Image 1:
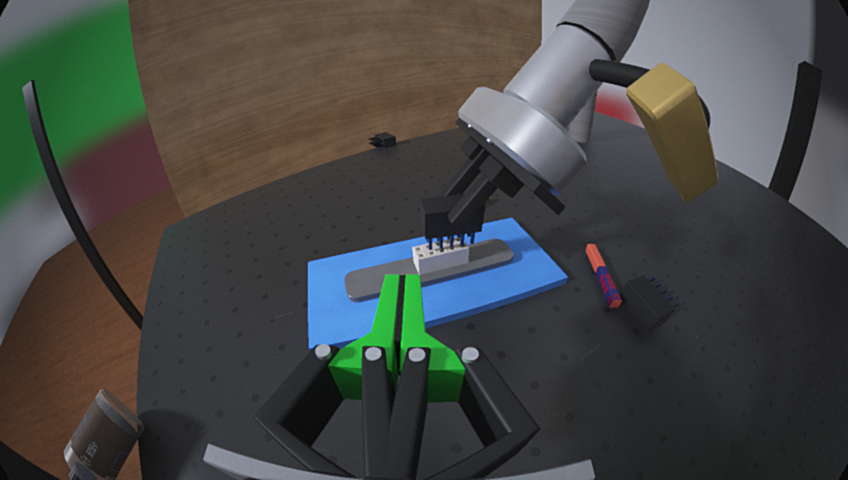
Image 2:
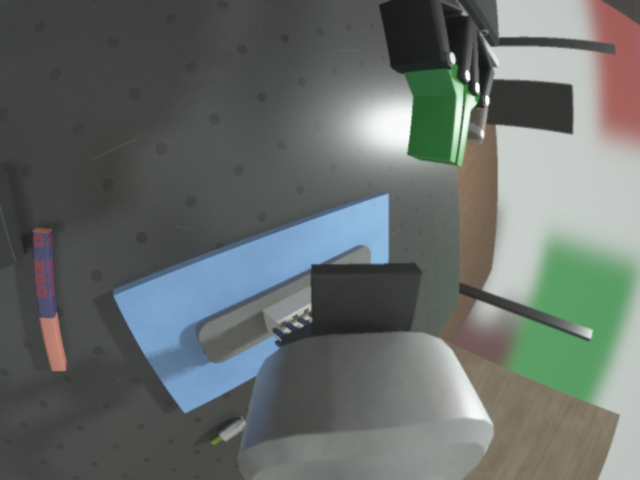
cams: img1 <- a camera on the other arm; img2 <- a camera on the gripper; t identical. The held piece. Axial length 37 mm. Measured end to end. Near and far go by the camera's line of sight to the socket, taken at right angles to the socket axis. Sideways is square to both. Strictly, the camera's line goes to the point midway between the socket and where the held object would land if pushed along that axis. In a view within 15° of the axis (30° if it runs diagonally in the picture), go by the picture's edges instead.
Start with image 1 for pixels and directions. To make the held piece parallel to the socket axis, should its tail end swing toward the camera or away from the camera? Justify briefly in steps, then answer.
If it were straight, the held piece would be seen about 53° from end-on
It's seen about 46° from end-on
Its tail end leans 53 - 46 = 7° toward the camera, so its leading end points away from the camera
=> Away
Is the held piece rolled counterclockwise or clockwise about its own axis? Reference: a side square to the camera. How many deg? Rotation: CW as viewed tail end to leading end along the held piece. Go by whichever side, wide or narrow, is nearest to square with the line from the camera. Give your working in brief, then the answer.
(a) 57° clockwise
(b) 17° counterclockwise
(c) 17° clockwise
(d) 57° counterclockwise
Across its leading end, its midline runs from [427, 245] to [471, 239]
Square to the camera, that would run from [427, 240] to [472, 243]
So it's rolled about 17° counterclockwise
=> b
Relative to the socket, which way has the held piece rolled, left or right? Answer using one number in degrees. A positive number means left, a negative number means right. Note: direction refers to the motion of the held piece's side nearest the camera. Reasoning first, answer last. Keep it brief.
Across its leading end, its midline runs from [427, 245] to [471, 239]
Matched to the socket, that would run from [428, 247] to [470, 237]
So it's rolled about 6° left
=> 6
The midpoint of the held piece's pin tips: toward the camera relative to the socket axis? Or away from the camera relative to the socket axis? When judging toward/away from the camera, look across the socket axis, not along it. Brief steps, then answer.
Image 1: leading end at [450, 242], socket at [440, 247]
Image 2: leading end at [299, 325], socket at [307, 317]
Let g be the gap along the axis, d the offset away from image 1's camera, and s the offset to the right in image 1
s ≈ 7.1 mm
In image 1 it looks 3.6 mm out along the axis: 0.79 g + 0.62 d - 0.01 s = 3.6
In image 2 it looks 6.2 mm across the axis (down is positive): 0.81 d + 0.58 s = 6.2
Solving: g = 2.6 mm, d = 2.6 mm
=> Away
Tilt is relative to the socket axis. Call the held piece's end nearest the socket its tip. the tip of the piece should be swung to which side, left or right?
right
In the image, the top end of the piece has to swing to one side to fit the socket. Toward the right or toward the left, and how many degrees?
Toward the left, 2°
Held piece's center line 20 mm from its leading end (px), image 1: [451, 221]
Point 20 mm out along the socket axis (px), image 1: [440, 224]
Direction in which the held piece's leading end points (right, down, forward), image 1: [0.01, 0.72, 0.69]
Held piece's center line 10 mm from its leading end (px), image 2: [310, 331]
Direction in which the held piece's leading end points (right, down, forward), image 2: [-0.63, -0.12, 0.77]
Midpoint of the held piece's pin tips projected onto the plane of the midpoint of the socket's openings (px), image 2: [296, 323]
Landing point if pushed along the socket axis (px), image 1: [450, 244]
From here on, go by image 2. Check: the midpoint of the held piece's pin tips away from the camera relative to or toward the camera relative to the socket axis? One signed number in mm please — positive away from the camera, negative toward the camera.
-4.1
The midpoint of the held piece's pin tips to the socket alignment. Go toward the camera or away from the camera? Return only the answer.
Away
